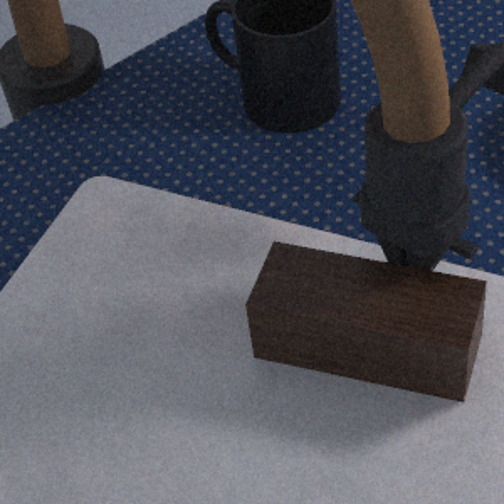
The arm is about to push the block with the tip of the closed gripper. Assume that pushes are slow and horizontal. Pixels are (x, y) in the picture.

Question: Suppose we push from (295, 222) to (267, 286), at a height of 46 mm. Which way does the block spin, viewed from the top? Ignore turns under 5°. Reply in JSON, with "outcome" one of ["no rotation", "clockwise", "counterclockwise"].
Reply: {"outcome": "counterclockwise"}
